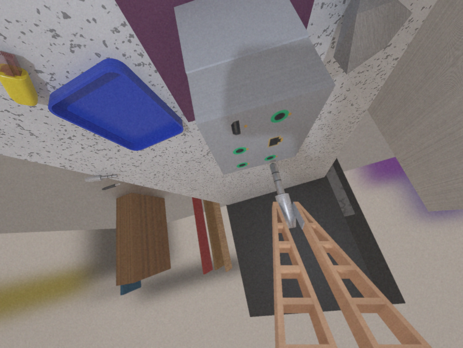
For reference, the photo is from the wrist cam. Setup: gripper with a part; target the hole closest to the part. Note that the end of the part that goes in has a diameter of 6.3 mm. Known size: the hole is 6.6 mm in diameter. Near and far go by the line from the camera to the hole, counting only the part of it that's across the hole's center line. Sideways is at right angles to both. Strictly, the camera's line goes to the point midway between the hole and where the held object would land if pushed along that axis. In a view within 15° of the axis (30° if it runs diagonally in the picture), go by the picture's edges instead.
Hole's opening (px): x=270, y=157
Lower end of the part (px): x=272, y=163
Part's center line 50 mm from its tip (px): x=288, y=218
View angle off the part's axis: 70.1°
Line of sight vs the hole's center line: 68.8°
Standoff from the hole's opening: 6.7 mm
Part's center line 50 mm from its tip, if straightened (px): x=290, y=218
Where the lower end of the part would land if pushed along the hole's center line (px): x=270, y=157

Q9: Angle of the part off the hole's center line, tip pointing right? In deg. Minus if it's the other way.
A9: +1.9

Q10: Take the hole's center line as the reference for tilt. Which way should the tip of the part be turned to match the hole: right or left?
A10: Left

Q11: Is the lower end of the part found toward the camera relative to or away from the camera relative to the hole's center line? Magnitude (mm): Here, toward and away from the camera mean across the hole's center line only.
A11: Unclear from this view: probably between 5.0 mm toward and 7.0 mm away. I'd look again from closer, or from another side.

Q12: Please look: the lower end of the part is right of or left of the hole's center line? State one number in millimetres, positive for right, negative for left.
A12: +0.4
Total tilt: 2.1°
